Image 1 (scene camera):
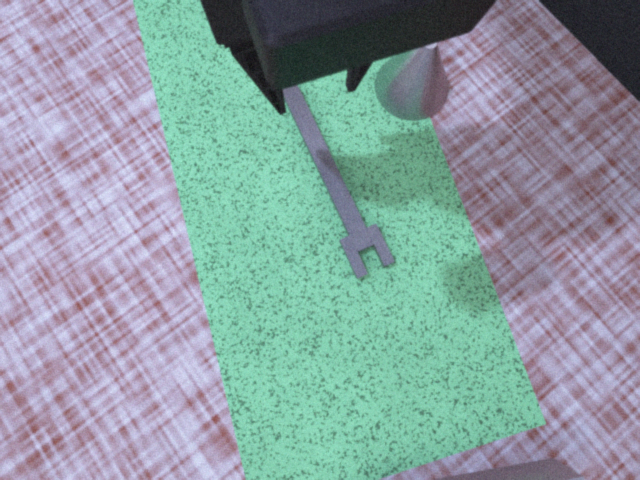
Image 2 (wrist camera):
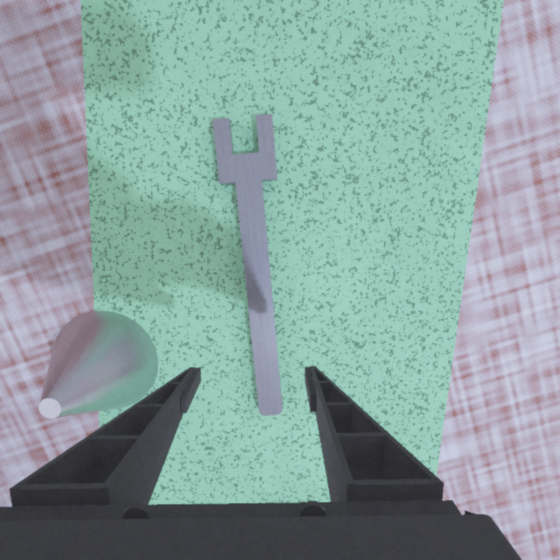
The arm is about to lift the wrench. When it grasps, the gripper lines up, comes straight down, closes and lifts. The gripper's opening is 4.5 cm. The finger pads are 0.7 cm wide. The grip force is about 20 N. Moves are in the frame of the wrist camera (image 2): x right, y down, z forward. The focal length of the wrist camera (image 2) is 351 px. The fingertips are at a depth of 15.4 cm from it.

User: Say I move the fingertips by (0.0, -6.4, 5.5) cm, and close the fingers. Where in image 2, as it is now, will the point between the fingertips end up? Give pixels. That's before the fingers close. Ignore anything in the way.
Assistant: (259, 240)

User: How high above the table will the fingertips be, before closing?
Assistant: 0.2 cm

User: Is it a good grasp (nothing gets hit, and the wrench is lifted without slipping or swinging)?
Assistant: Yes
